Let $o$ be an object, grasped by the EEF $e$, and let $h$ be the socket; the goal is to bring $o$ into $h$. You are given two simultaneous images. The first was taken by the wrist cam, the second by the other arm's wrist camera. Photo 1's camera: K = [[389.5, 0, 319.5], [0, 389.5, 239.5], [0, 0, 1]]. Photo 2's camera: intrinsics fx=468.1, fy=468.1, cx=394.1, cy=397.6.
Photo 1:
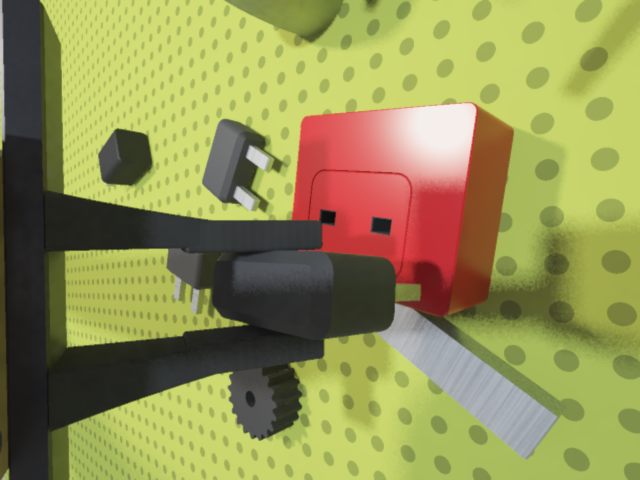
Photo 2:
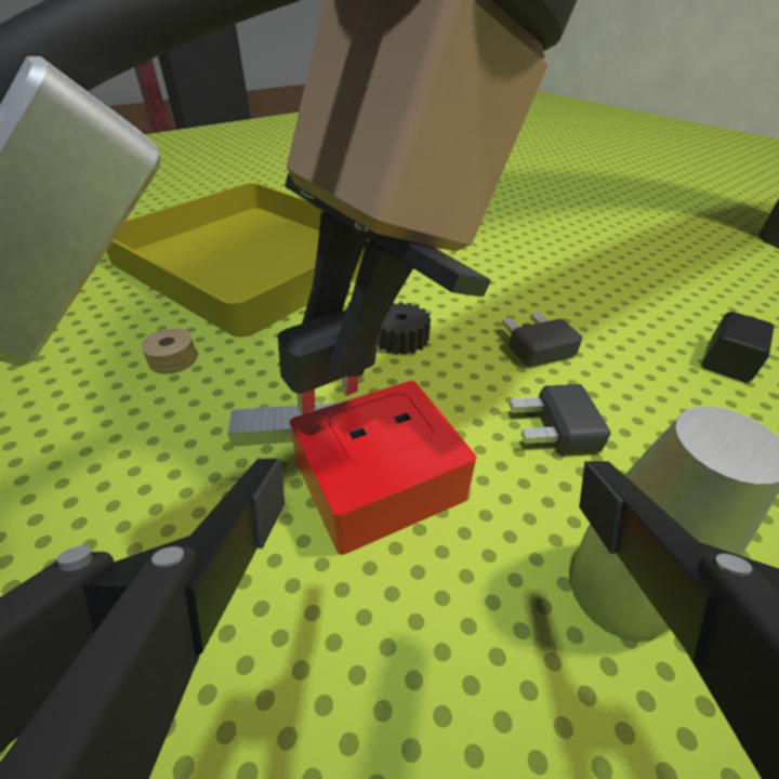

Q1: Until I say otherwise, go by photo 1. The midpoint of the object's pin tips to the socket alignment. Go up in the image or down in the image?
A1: up
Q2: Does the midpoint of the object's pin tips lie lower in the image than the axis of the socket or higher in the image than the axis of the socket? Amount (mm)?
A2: lower, 20.6 mm
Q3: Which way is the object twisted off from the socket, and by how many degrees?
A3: Counterclockwise, 10°
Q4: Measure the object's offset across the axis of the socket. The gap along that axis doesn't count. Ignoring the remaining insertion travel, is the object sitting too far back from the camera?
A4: No.
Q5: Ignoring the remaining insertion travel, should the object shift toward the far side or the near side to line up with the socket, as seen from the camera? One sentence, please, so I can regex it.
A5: It should shift toward the far side.
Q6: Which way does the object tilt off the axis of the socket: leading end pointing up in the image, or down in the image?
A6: down
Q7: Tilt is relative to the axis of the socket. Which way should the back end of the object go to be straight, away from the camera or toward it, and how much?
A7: Toward the camera, 2 degrees.
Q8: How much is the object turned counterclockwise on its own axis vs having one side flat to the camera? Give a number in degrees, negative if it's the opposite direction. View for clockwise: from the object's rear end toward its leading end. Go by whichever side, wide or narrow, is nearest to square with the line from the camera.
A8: -4
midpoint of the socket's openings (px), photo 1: (352,221)
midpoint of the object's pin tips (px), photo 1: (377,288)
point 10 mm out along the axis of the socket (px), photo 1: (332,220)
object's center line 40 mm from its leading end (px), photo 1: (262,288)
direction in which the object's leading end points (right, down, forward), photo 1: [0.71, 0.08, 0.70]
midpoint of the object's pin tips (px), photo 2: (328,400)
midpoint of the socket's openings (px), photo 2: (380,425)
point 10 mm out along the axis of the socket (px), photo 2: (380,409)
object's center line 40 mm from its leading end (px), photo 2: (330,328)
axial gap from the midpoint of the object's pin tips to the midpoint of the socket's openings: 7.6 mm
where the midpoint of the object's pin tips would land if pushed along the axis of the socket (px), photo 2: (329,413)
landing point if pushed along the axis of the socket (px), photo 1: (391,285)
